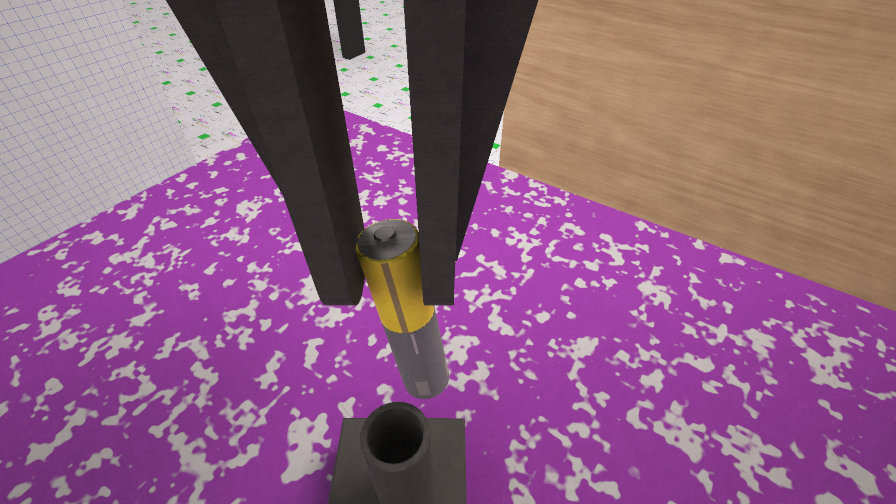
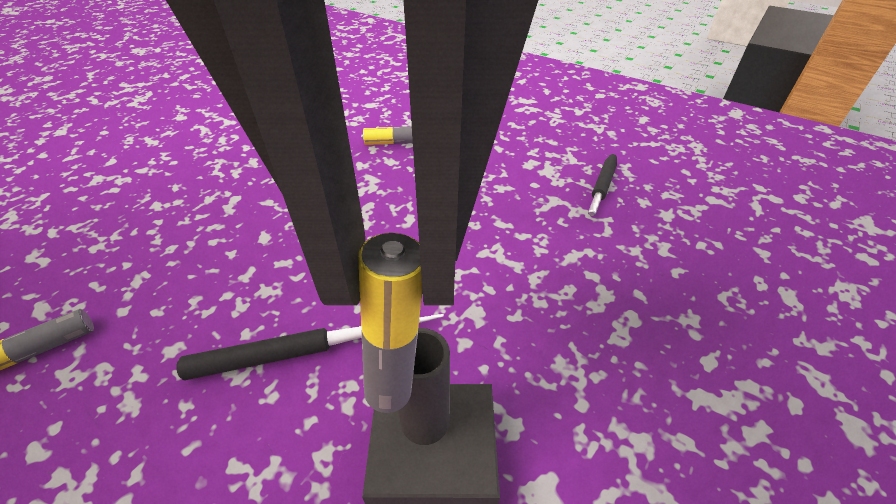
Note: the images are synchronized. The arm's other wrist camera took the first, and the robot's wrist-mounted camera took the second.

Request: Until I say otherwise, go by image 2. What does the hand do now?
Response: Swing the grasped battery's tail end 6° left, pivoting on its tip. Move the grasped battery 9 mm right and 10 mm away from the camera. Then push it straight in.
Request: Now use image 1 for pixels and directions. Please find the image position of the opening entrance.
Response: [395, 434]
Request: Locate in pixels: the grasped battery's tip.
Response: [426, 378]
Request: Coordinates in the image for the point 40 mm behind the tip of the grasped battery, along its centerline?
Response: [391, 255]
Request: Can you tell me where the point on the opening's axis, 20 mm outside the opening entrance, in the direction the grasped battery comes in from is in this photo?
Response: [385, 387]
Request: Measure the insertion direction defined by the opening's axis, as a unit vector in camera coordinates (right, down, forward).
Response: [0.00, 0.71, 0.70]
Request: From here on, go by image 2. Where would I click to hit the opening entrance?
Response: [419, 352]
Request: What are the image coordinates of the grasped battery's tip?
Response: [387, 391]
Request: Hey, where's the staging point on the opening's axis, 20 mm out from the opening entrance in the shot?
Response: [415, 300]
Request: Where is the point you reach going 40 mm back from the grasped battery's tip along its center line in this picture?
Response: [392, 271]
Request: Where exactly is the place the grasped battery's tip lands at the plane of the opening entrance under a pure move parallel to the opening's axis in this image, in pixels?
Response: [388, 396]
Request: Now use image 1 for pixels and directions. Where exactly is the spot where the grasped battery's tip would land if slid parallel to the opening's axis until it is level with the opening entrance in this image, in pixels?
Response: [427, 384]
